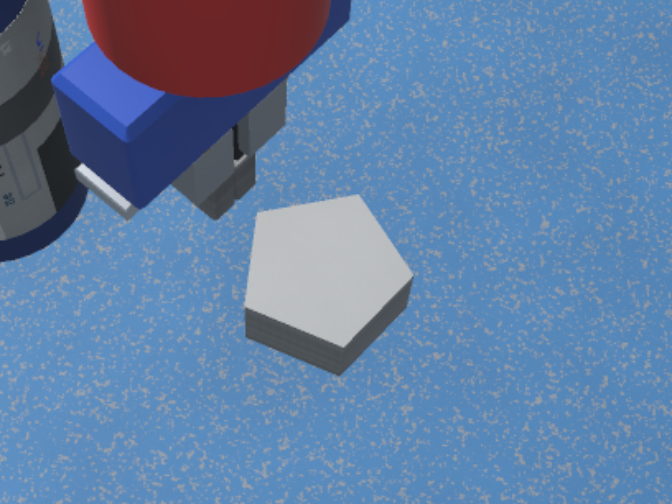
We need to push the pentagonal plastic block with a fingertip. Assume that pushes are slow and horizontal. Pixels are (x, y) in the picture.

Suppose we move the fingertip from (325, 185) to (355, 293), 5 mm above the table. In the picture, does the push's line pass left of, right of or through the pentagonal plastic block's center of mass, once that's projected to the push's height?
Right of it

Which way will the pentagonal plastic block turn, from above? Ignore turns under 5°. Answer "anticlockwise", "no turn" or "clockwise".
clockwise
